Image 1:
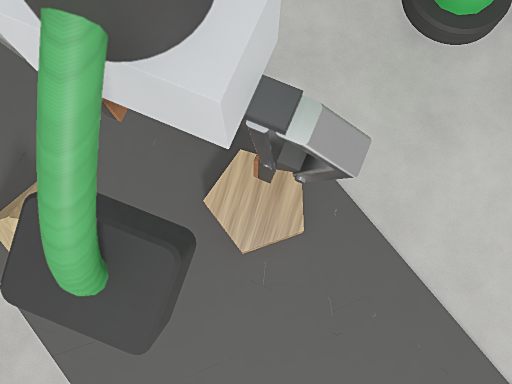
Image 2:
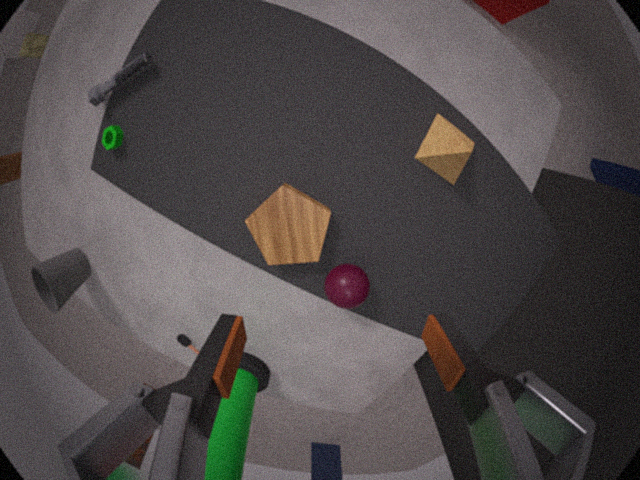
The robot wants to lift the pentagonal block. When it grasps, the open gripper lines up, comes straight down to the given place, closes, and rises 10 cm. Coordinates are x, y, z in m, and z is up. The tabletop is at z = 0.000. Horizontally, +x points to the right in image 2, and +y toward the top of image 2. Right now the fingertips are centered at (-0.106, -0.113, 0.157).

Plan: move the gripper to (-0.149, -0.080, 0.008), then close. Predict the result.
It slips out as the fingers close.
